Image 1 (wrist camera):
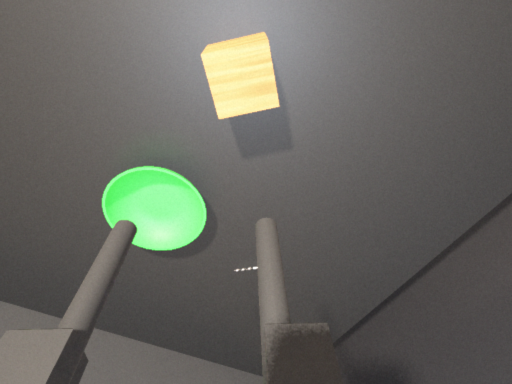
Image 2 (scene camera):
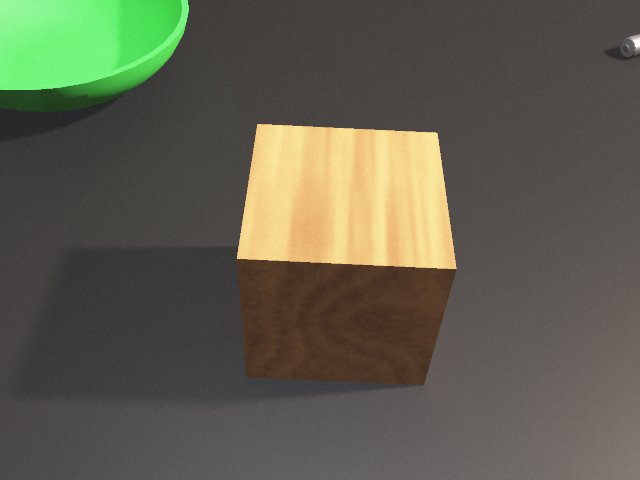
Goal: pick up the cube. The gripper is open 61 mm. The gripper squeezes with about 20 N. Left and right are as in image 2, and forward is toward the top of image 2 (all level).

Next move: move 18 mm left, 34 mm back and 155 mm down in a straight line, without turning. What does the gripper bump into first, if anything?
Nothing
